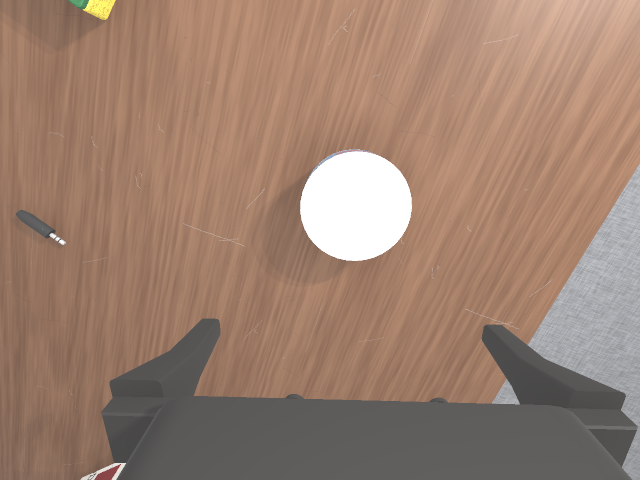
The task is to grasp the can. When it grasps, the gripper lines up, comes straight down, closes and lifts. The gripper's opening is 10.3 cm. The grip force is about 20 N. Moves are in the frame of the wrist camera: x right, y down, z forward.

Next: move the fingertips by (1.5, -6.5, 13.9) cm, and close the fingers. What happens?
It's held firmly, and lifts cleanly.
